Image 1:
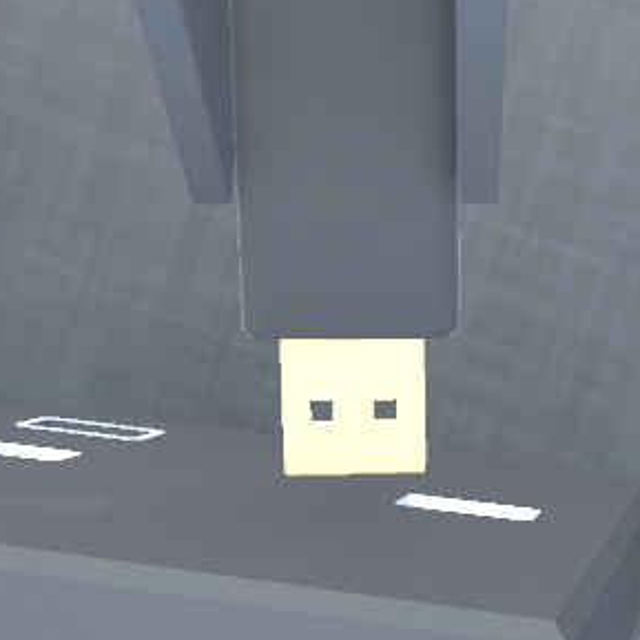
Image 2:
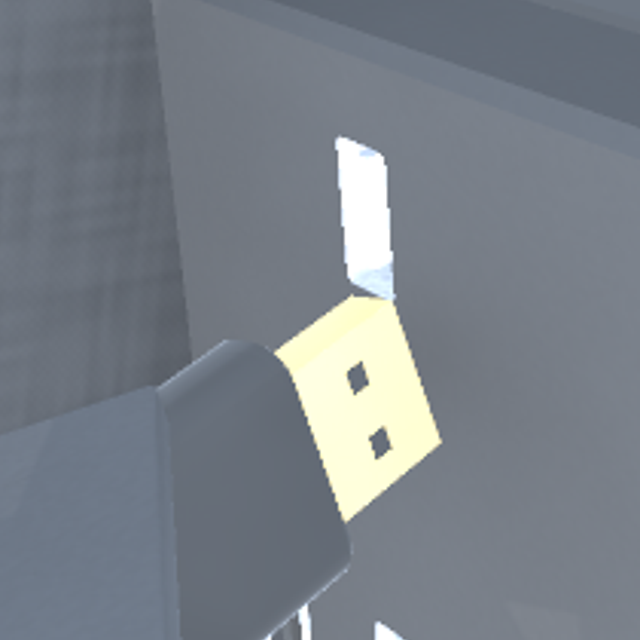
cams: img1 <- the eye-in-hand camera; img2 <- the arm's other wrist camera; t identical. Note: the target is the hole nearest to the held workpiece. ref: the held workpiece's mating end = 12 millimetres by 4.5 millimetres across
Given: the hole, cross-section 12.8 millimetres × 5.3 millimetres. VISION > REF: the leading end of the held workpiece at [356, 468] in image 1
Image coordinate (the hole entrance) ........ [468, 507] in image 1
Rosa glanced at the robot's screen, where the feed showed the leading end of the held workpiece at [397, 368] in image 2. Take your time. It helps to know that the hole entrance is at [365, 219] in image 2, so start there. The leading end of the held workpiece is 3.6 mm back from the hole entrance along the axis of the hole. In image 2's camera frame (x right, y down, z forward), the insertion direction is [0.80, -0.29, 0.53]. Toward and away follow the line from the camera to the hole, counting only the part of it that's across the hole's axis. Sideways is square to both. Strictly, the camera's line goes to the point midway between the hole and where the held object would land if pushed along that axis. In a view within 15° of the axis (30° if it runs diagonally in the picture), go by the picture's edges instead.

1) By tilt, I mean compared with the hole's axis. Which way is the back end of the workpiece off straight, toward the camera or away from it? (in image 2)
Toward the camera, by 2°.

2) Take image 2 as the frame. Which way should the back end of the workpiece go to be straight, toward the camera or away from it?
Away from the camera, by 2°.

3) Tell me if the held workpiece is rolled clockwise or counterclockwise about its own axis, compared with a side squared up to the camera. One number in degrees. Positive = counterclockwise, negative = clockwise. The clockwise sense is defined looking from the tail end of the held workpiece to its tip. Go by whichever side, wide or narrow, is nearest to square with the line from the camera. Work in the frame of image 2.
-31

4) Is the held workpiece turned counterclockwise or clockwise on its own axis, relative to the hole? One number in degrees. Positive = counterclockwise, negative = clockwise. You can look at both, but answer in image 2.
15

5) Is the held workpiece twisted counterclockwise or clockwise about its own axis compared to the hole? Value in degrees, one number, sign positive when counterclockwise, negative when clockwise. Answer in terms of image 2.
15
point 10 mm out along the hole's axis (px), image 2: [267, 267]
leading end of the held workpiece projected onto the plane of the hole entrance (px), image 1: [353, 508]
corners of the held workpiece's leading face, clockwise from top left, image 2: [351, 294], [394, 298], [443, 442], [400, 434]
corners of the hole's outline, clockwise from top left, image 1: [392, 503], [409, 493], [542, 510], [531, 521]
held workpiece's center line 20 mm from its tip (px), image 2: [211, 512]
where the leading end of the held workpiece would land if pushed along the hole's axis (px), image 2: [431, 349]

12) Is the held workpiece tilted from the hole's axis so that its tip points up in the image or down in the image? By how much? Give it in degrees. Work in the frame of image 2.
up, 7°

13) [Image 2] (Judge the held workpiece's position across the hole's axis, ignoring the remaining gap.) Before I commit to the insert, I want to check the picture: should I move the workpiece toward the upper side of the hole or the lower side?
Move it toward the upper side in the picture.

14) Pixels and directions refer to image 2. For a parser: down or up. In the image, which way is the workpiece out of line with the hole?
down
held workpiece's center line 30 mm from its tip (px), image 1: [347, 120]
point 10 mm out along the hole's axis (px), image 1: [477, 398]

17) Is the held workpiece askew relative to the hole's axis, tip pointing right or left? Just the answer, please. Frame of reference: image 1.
right

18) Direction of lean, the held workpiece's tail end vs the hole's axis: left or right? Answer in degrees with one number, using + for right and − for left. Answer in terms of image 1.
-6
